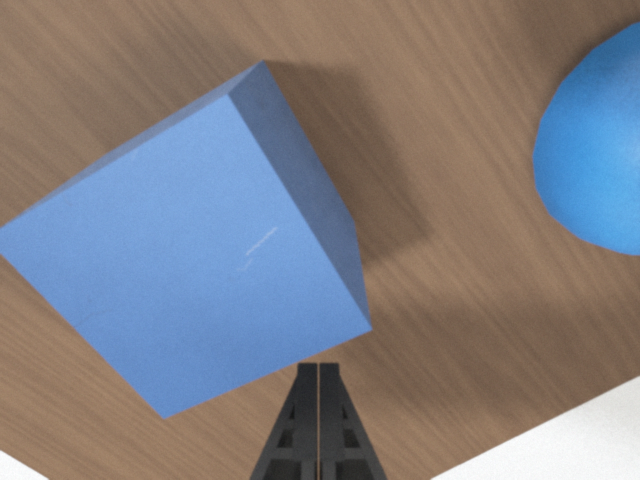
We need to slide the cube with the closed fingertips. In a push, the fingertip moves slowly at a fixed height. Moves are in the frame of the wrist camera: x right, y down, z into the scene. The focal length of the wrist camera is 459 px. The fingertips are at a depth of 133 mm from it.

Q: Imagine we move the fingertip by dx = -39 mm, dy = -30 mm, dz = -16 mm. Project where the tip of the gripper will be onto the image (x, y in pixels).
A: (166, 274)

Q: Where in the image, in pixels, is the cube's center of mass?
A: (216, 227)

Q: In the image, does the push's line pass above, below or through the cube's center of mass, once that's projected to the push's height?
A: Below it

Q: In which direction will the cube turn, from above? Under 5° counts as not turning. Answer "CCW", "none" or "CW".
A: CW
